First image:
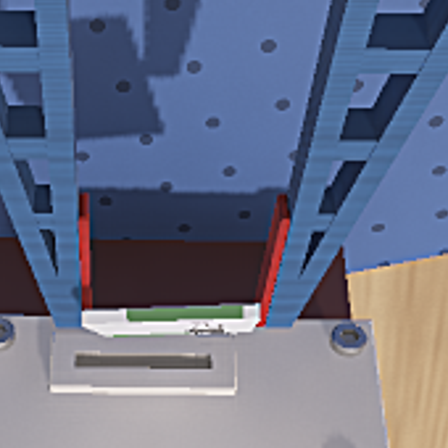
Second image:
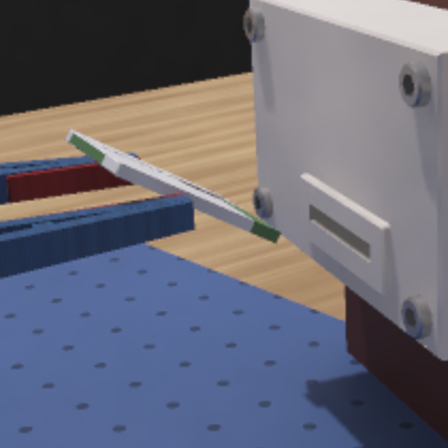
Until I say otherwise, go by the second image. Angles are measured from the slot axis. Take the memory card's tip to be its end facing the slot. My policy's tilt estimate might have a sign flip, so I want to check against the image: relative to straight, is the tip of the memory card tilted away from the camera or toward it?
The tip is tilted away from the camera.
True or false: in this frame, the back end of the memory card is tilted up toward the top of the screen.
True
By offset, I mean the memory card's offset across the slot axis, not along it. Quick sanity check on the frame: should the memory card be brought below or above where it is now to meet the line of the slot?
Below
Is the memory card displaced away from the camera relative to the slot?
Yes
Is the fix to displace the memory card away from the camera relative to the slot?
No
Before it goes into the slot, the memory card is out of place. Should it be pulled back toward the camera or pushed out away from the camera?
Pulled back
